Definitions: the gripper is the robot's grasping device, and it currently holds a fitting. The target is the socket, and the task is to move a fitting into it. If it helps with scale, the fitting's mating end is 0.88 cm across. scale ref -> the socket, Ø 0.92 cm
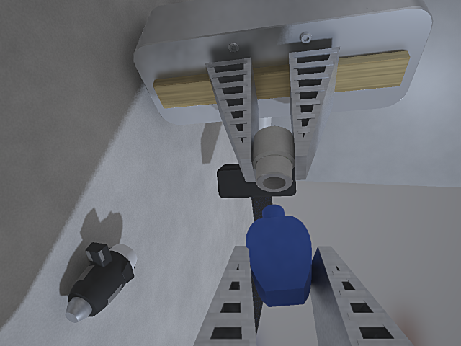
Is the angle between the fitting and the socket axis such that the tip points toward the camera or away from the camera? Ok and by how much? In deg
Away, 11°

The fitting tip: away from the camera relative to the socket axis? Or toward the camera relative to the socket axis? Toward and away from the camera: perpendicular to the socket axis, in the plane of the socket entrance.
Away

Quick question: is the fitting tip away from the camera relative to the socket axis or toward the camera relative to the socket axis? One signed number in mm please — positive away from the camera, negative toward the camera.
+5.1

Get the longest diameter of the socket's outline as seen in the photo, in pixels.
23 px

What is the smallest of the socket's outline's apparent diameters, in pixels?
12 px

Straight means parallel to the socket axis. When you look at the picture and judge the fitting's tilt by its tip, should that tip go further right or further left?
The tip should go further right.

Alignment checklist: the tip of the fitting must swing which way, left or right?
right

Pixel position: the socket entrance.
[274, 183]

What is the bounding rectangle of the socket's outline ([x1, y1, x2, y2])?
[262, 176, 285, 189]

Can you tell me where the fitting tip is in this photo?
[272, 211]

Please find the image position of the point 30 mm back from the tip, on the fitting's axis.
[283, 283]

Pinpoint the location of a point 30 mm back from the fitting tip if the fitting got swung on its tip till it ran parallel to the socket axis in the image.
[274, 289]

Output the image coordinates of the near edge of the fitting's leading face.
[272, 204]

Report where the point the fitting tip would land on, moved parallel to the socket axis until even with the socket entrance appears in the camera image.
[272, 189]
